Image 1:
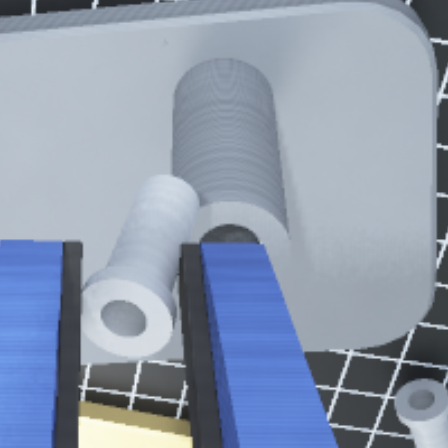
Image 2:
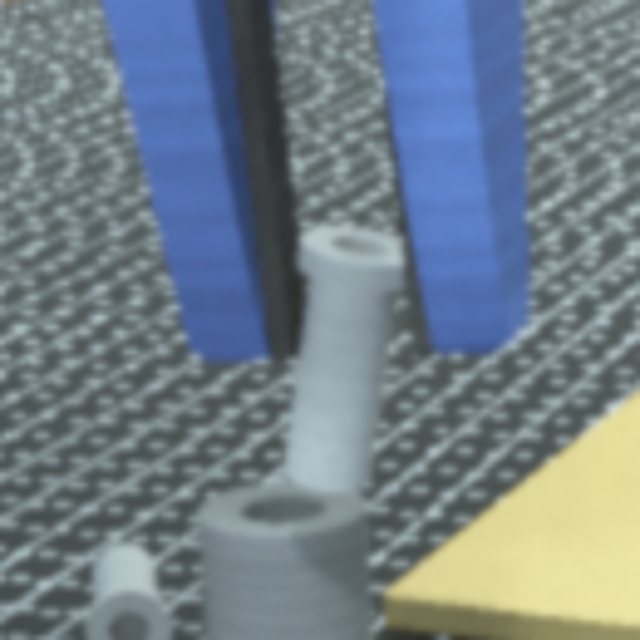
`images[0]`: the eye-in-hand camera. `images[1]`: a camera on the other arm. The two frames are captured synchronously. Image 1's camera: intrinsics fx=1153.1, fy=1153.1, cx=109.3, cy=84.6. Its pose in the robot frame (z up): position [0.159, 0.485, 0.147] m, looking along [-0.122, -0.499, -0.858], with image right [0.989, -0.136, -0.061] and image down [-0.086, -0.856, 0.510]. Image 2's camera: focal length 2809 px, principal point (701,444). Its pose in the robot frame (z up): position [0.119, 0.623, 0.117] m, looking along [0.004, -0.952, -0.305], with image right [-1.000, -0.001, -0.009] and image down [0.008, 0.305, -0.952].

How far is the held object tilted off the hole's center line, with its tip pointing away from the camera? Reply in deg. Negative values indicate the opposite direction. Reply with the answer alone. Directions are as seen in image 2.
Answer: 4
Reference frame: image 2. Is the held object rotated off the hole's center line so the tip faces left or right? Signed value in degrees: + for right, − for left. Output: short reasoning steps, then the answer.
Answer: Tip at (326,475)
10 mm back along its center line: (344,357)
If it were straight, that would be at (320,354)
The difference has a component of 23.7 px right
At about 12.91 px/mm, that's 23.7 / 12.91 = 1.8 mm
Its back end leans asin(1.8 / 10) = 10° that way, so its tip points left
Answer: -10
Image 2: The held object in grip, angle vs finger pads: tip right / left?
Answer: Left
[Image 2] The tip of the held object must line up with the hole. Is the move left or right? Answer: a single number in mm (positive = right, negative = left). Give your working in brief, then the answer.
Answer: Tip at (326,475), hole at (282,508)
Gap along the axis ≈ 7.1 mm
Pushed straight in, it lands at (330,559)
Its miss has a component of 45.2 px right
Scale that way ≈ 12.29 px/mm
Offset = 45.2 / 12.29 = 3.7 mm
Answer: -3.7
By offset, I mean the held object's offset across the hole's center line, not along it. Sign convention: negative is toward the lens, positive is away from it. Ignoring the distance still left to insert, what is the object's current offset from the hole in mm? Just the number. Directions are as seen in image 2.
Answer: -13.5
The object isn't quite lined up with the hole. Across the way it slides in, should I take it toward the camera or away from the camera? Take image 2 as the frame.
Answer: away
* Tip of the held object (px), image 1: (168,201)
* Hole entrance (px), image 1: (229,250)
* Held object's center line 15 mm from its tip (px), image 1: (134,290)
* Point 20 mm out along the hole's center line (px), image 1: (235,374)
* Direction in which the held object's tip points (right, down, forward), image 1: [0.26, -0.48, 0.84]
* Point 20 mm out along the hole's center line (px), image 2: (269,278)
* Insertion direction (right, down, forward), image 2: [0.01, 0.95, 0.30]
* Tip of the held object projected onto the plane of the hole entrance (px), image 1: (169,163)
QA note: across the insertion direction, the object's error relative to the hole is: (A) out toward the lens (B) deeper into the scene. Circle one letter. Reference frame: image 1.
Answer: A
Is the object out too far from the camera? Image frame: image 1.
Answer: No
